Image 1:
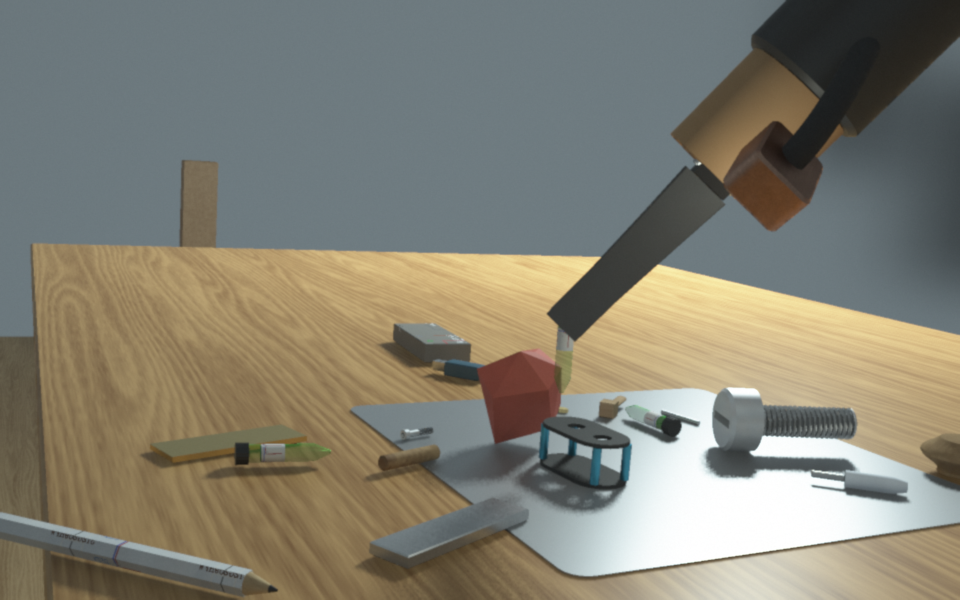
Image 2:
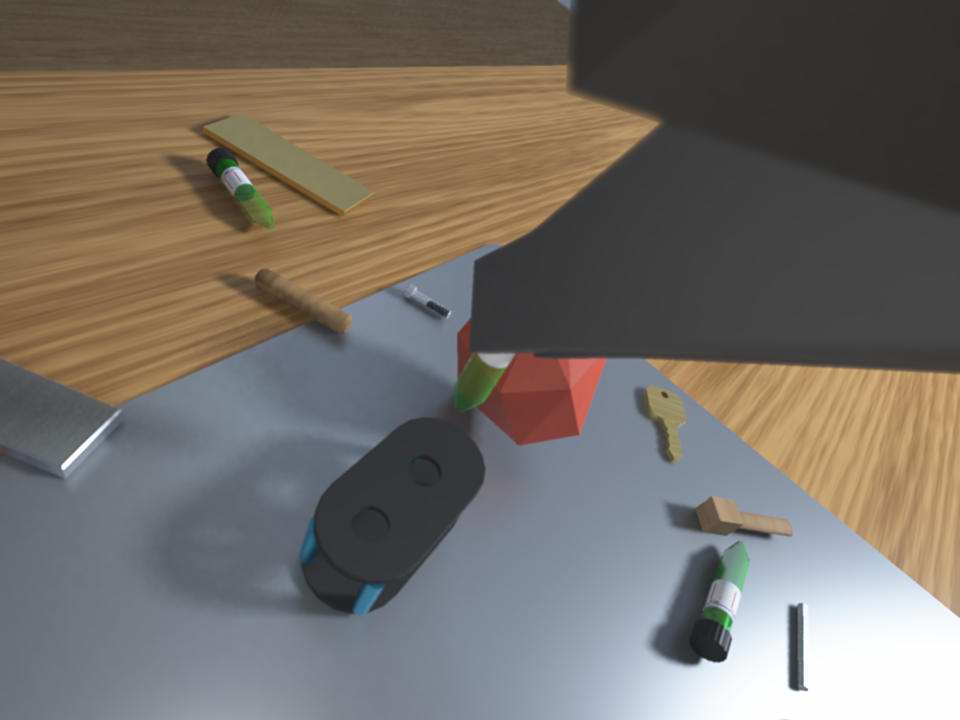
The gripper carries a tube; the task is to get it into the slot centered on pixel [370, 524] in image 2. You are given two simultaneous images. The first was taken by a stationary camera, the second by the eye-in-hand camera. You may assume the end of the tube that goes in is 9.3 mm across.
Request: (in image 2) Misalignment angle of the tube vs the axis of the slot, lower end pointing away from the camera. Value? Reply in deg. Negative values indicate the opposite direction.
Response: -2
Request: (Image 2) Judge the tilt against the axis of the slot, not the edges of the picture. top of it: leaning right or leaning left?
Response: right
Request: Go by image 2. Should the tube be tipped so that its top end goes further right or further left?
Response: left
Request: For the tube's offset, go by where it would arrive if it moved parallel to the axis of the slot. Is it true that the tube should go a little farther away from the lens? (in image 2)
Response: No
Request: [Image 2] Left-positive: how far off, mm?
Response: -6.4 mm
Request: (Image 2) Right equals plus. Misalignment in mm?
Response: 6.4 mm
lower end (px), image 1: (561,392)
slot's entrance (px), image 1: (602,437)
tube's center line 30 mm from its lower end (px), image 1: (565,339)
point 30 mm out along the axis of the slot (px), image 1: (607,382)
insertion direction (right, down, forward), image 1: [-0.07, 0.99, 0.15]
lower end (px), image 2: (459,409)
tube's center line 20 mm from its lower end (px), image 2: (487,364)
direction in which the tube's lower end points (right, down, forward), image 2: [-0.39, 0.65, 0.65]
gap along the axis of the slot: 16.1 mm
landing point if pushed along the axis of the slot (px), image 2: (441,440)
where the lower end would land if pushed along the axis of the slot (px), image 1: (559,420)
